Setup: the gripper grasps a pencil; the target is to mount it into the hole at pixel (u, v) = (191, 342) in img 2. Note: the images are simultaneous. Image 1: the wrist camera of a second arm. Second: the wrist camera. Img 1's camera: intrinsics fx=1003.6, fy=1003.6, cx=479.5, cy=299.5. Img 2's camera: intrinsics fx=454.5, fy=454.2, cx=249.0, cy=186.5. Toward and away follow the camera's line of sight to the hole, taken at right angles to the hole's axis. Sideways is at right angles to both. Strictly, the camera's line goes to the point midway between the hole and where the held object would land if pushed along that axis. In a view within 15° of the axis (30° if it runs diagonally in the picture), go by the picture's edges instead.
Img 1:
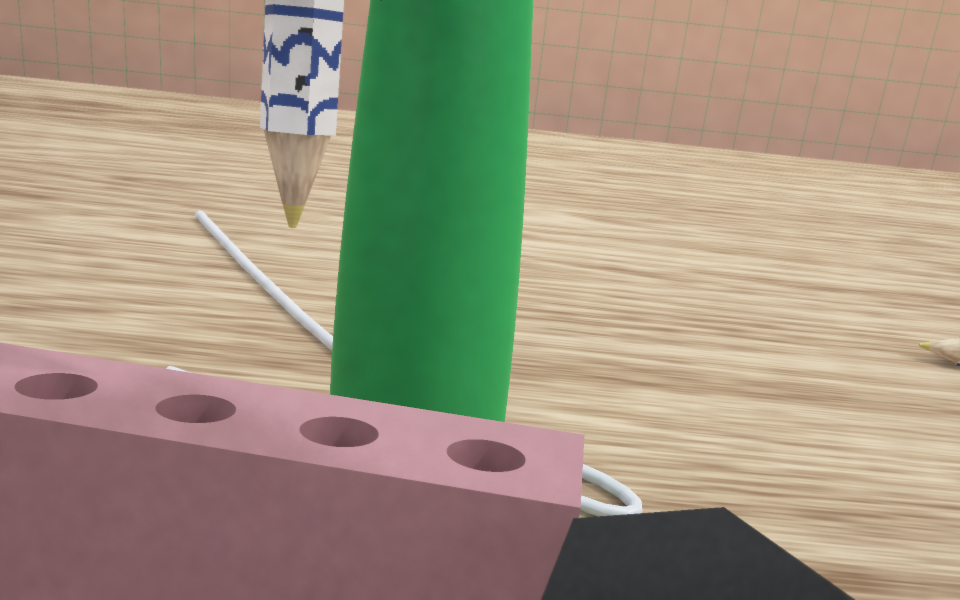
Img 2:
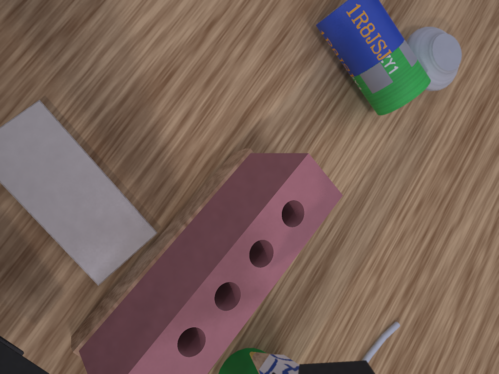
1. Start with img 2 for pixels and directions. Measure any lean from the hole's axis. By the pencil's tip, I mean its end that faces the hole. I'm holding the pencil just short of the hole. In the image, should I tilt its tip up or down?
Up

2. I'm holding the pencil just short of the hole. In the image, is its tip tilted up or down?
Down

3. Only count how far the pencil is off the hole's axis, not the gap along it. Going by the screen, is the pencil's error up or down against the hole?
The error is up on the screen.

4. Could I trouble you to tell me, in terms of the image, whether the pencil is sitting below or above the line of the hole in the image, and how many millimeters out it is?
Above, 9 mm

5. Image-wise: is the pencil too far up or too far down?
Too far up

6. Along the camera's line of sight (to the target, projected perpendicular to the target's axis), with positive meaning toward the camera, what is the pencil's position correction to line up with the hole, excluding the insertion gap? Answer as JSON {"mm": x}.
{"mm": 3}

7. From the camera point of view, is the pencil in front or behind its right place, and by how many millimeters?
Behind, 3 mm
